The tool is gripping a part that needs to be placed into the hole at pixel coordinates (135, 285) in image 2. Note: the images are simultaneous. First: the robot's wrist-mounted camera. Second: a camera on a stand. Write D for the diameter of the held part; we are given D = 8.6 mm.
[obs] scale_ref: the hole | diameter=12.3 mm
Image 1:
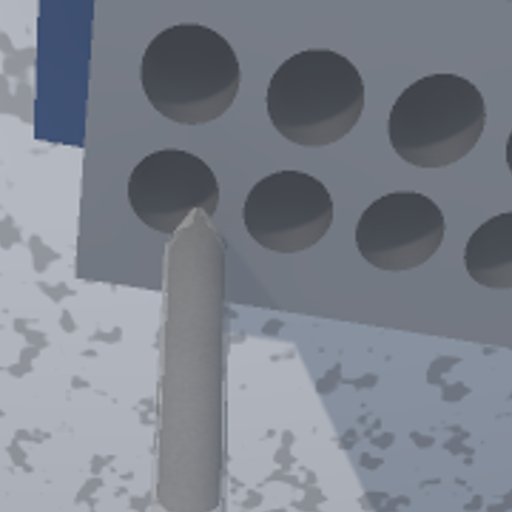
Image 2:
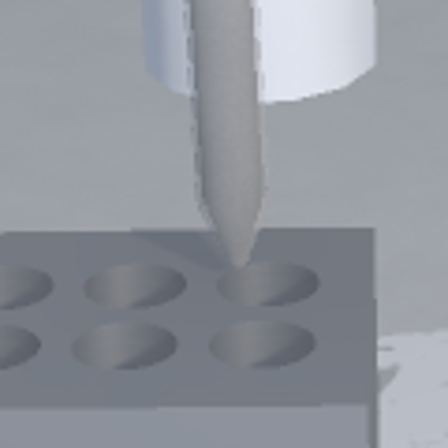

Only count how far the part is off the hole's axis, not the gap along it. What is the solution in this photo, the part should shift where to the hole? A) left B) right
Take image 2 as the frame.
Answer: A
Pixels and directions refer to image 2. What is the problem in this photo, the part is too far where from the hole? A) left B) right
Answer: B
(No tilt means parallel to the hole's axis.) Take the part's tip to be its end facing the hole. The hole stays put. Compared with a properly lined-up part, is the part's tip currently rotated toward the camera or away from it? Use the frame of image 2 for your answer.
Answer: The tip is rotated 5° toward the camera.
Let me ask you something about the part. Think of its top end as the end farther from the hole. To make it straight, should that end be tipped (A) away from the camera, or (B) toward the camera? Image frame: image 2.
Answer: B
